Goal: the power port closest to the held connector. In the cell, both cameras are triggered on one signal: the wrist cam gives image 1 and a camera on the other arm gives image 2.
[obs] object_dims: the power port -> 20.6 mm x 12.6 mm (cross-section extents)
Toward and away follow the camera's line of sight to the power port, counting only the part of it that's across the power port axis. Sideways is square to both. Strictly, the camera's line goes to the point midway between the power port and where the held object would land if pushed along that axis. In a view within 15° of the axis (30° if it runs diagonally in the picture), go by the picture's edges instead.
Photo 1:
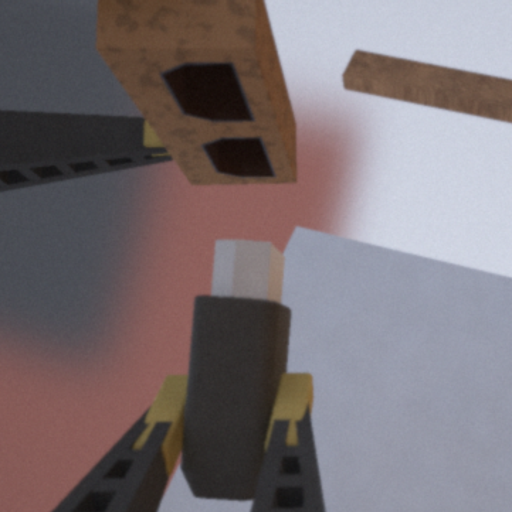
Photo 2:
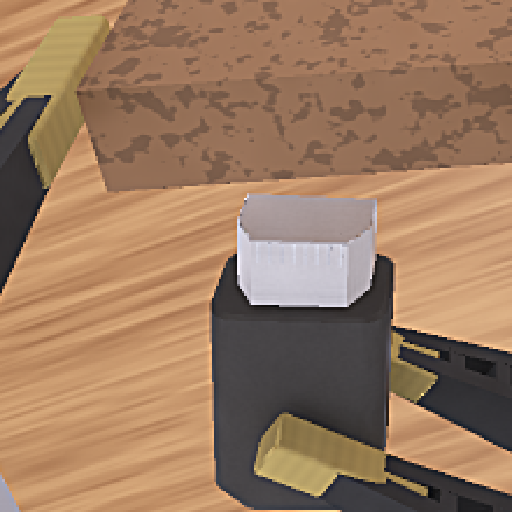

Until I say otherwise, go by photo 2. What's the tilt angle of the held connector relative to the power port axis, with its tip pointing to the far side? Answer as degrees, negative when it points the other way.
4
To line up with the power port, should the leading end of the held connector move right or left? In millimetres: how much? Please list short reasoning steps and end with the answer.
Tip at x=306, y=218, power port at x=251, y=115
Gap along the axis ≈ 21.9 mm
Pushed straight in, it lands at x=281, y=100
Its miss has a component of 32.3 px right
Scale that way ≈ 7.49 px/mm
Offset = 32.3 / 7.49 = 4.3 mm
=> 4.3 mm left
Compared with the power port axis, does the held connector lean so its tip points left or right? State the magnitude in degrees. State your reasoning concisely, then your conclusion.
Tip at x=306, y=218
30 mm back along its center line: x=305, y=373
If it were straight, that would be at x=336, y=357
The difference has a component of 33.7 px left
At about 6.52 px/mm, that's 33.7 / 6.52 = 5.2 mm
Its rear end leans asin(5.2 / 30) = 10° that way, so its tip points right
=> 10 degrees right
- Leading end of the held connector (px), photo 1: x=251, y=247
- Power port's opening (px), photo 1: x=239, y=158
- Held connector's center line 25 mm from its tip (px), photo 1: x=241, y=362
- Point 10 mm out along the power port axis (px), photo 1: x=239, y=200
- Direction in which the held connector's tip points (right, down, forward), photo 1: [0.08, -1.00, 0.02]
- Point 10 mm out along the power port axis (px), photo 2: x=264, y=172
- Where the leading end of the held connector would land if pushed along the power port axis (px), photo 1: x=250, y=151
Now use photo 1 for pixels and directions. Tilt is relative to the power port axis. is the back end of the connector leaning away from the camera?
yes
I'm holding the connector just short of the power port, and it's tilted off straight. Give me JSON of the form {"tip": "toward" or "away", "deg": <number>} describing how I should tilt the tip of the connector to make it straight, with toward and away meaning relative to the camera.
{"tip": "away", "deg": 9}
